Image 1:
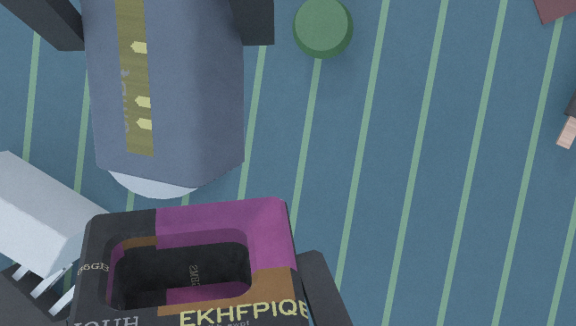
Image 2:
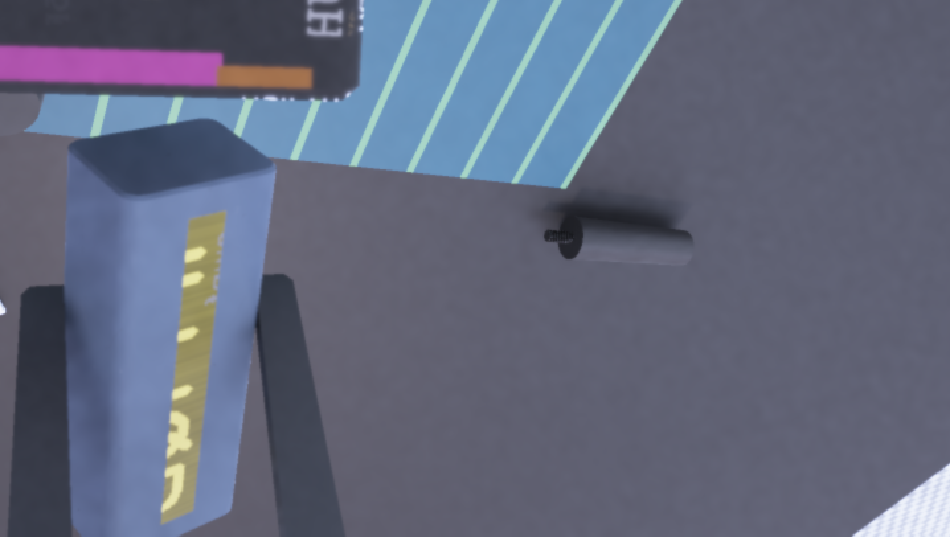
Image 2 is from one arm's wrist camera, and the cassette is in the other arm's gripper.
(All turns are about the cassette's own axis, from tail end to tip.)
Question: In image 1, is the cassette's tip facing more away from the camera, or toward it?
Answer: away

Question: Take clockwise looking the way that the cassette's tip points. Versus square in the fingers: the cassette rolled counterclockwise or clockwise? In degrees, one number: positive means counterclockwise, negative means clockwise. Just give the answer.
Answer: -26
